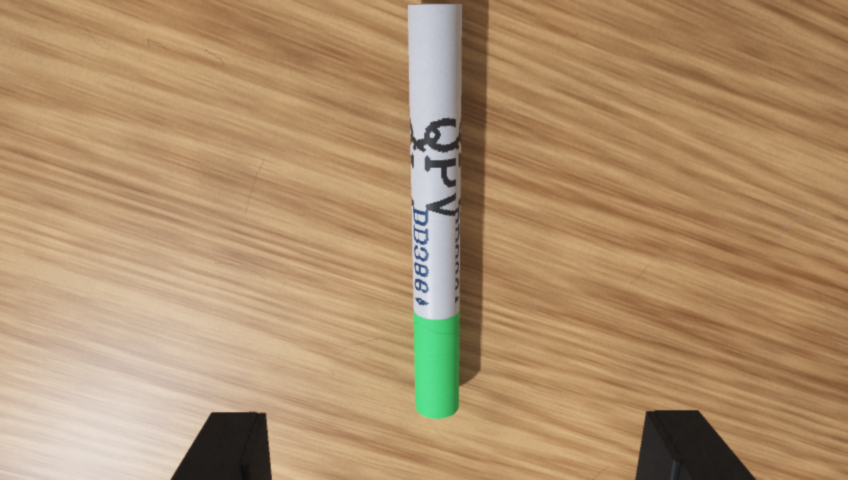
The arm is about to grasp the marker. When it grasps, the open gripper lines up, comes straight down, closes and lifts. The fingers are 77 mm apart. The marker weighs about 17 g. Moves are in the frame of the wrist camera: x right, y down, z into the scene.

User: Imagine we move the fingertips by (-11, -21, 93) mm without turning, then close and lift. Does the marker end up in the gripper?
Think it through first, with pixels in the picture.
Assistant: Open fingertips: (302, 305) and (519, 305)
Their height above the table: 5 mm
Way in: clear.
The fingers overlap it by 11 mm from their tips.
Width at the pads: 17 mm
Once gripped, the pads press on it head-on.
Weight: about 17 g
Center of mass: (436, 229), 30 mm horizontally from the middle of where it's gripped
The pads can hold that.
Answer: Yes

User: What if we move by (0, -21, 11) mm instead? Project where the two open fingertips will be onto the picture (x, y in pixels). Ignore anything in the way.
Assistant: (281, 343) and (623, 343)

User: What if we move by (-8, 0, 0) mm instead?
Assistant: (233, 451) and (603, 449)

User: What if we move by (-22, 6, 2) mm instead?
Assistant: (166, 474) and (530, 472)

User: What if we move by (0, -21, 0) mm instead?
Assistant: (270, 350) and (639, 350)

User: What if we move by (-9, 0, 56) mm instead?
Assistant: (286, 388) and (547, 387)
